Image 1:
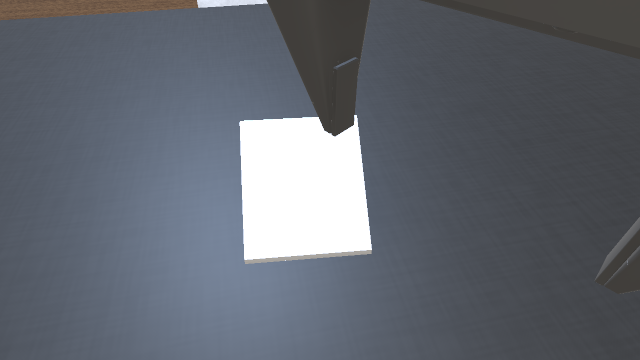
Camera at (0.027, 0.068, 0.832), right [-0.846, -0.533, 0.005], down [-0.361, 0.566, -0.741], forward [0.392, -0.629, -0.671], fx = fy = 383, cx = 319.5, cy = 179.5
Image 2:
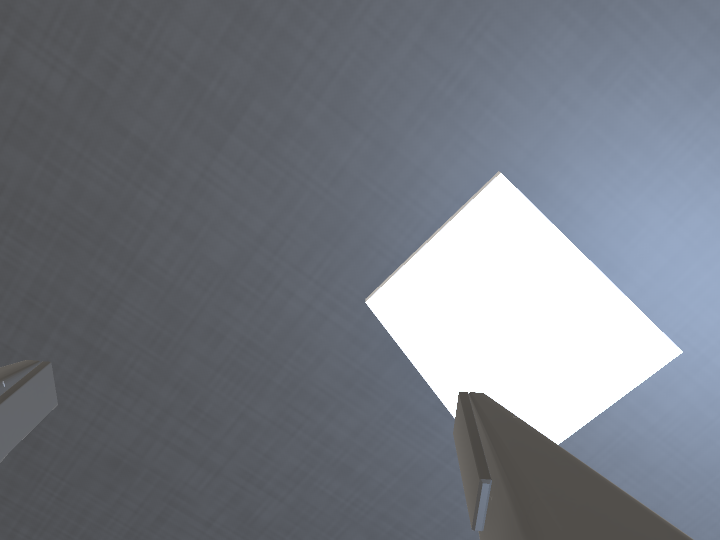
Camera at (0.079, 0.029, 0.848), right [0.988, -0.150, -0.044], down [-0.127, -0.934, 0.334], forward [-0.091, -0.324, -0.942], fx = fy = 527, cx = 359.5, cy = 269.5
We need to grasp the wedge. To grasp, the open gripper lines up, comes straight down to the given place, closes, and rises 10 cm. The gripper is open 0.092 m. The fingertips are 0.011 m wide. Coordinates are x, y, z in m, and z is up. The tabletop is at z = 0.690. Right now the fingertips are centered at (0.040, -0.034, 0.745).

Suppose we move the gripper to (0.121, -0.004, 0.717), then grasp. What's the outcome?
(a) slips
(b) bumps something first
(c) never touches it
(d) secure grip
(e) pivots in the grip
c
